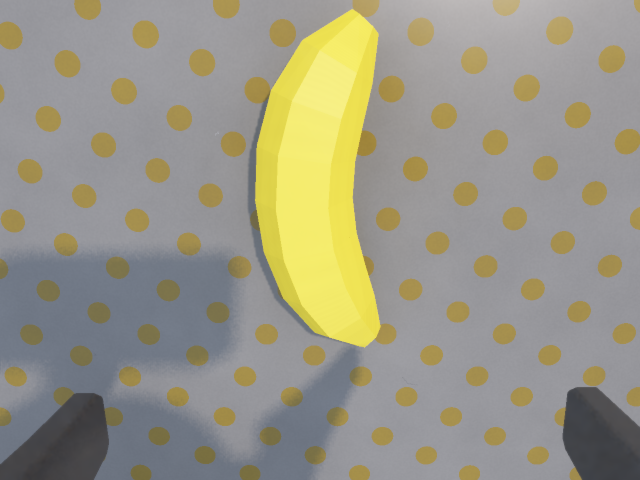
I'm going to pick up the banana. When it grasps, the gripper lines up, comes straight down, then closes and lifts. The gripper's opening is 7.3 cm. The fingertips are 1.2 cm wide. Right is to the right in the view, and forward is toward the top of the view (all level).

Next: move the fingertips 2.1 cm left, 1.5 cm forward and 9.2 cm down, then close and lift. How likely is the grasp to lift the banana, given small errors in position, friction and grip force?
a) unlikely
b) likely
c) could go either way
c

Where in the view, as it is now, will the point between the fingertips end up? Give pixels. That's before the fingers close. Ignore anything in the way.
[262, 197]
